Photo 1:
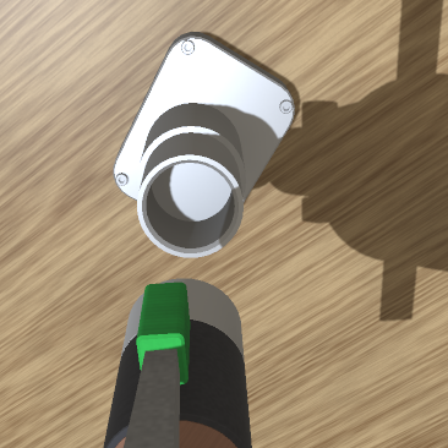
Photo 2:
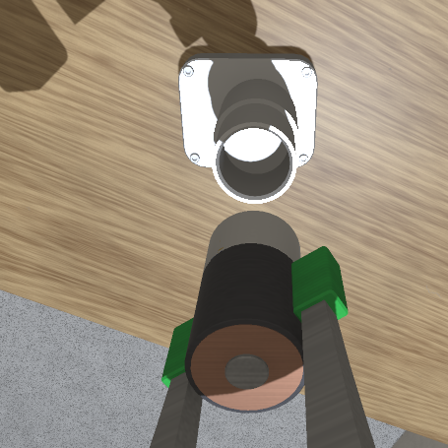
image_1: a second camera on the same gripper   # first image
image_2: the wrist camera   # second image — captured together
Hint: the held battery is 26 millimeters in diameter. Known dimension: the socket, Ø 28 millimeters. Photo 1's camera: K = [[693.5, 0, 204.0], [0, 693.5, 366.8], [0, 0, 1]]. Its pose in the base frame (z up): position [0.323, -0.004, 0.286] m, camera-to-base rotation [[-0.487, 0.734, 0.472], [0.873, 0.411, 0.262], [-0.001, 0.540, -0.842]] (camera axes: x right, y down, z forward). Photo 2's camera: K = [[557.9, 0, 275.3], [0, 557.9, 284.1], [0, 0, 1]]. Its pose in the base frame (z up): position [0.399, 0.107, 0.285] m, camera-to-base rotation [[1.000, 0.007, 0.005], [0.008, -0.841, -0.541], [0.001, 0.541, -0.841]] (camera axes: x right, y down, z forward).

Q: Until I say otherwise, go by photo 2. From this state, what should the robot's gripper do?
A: Move the held battery 2.2 mm left and 1.5 mm to the far side. Then guide it straight in.
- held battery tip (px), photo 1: (184, 329)
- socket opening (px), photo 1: (190, 208)
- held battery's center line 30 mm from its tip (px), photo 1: (180, 406)
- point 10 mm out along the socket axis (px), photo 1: (189, 220)
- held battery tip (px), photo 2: (254, 251)
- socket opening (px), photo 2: (254, 164)
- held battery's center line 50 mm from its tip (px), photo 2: (247, 369)
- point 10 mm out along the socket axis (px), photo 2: (253, 174)
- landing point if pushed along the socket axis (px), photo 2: (260, 161)
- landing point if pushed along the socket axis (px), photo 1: (190, 216)
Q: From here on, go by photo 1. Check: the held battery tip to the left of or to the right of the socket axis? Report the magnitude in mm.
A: right, 0.2 mm
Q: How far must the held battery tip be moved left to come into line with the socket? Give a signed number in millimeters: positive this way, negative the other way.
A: 0.2
